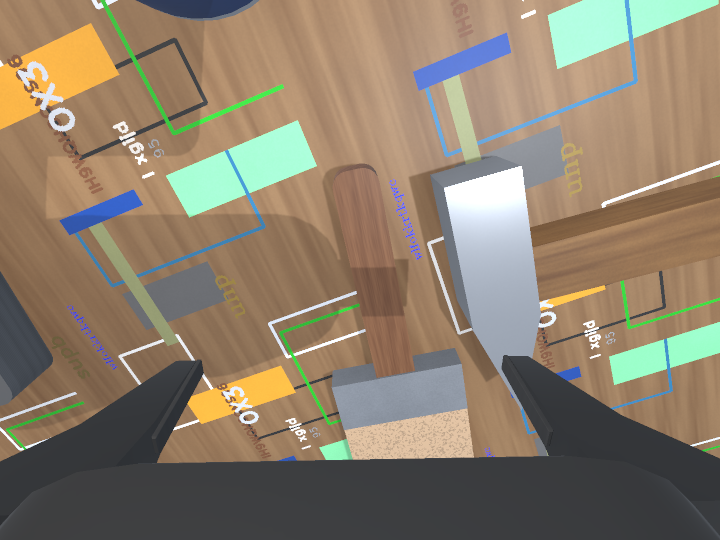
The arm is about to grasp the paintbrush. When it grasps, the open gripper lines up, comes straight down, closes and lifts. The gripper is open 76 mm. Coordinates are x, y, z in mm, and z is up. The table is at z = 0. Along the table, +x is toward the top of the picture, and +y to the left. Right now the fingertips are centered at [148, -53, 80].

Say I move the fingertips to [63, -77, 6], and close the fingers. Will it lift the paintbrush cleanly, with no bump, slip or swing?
Yes.

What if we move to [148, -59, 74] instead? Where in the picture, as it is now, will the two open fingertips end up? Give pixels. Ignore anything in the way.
[236, 350] and [517, 346]

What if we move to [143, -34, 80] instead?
[130, 381] and [426, 377]
